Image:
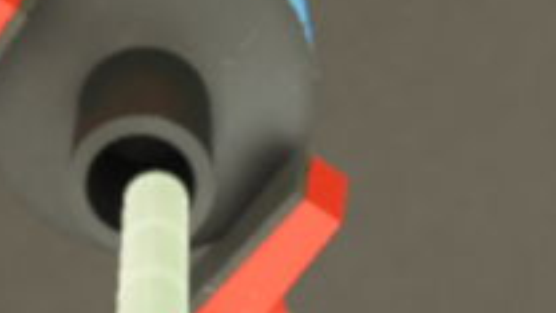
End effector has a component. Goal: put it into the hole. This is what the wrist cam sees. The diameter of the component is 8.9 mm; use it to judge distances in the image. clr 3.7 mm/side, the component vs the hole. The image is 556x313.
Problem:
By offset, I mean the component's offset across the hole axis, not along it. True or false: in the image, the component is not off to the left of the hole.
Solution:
True
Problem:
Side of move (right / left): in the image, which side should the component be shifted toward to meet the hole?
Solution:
Left
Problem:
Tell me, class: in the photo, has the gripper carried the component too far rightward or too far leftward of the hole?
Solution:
It has carried it too far rightward.
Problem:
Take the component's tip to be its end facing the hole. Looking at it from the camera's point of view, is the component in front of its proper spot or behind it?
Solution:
behind
